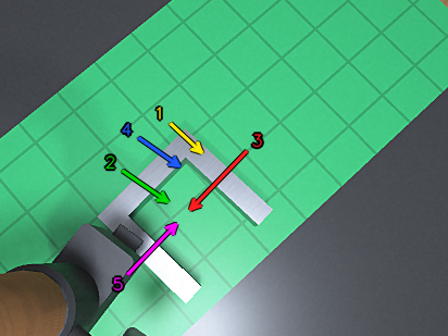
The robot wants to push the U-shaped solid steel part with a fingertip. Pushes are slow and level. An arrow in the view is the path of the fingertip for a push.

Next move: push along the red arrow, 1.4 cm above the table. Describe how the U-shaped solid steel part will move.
It slides, and turns clockwise by about 10° (seen from above).
